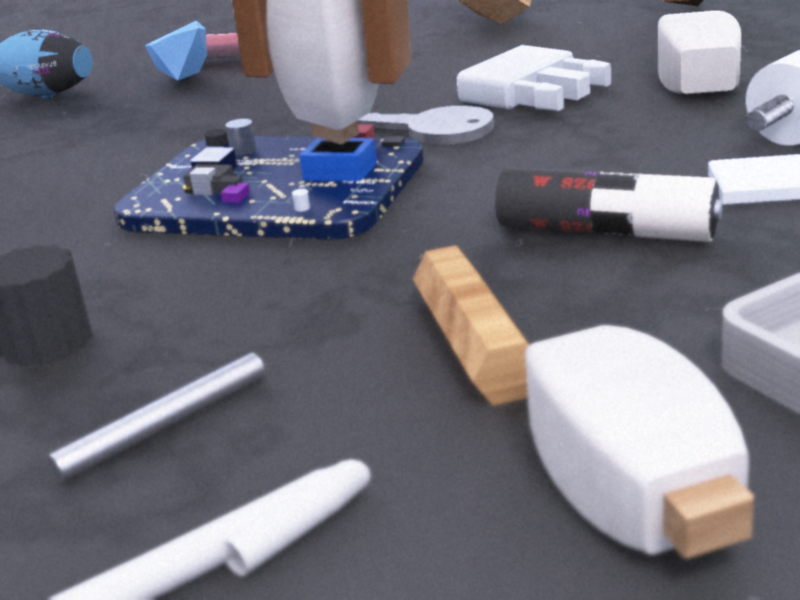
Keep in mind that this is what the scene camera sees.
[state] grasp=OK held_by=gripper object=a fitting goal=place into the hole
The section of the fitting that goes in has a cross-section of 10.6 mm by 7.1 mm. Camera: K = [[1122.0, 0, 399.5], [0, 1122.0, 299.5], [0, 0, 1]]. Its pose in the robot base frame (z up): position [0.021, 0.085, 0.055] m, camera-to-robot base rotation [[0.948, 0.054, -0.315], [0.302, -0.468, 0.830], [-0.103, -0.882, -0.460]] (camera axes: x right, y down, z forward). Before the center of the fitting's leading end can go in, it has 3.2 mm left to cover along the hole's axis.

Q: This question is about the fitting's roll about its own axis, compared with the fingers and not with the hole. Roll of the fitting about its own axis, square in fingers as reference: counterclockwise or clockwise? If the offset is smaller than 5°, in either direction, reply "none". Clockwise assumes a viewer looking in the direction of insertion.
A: clockwise

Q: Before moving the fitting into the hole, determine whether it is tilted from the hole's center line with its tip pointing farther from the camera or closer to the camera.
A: farther

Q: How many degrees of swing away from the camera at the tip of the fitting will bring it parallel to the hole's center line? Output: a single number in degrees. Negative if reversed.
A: -6

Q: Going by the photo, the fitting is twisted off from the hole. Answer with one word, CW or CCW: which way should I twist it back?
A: CCW

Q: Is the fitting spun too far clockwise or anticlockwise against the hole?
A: clockwise

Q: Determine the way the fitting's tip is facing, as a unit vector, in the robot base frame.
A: [-0.06, 0.09, -0.99]

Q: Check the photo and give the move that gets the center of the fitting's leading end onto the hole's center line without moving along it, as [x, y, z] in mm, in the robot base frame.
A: [0.0, 0.0, 0.0]

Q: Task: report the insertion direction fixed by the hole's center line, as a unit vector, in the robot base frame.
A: [0.00, 0.00, -1.00]

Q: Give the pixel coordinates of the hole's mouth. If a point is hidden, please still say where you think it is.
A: [337, 146]

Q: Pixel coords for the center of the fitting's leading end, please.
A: [335, 135]

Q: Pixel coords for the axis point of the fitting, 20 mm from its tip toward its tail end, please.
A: [327, 64]

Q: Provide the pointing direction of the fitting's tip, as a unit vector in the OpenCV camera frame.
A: [0.07, 0.83, 0.55]

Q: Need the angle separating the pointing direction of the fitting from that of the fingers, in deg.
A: 0

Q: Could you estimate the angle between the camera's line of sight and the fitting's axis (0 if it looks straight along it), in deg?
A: 65

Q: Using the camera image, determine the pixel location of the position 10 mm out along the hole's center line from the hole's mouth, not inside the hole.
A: [332, 111]

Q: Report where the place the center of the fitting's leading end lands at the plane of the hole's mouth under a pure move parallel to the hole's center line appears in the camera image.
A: [337, 146]
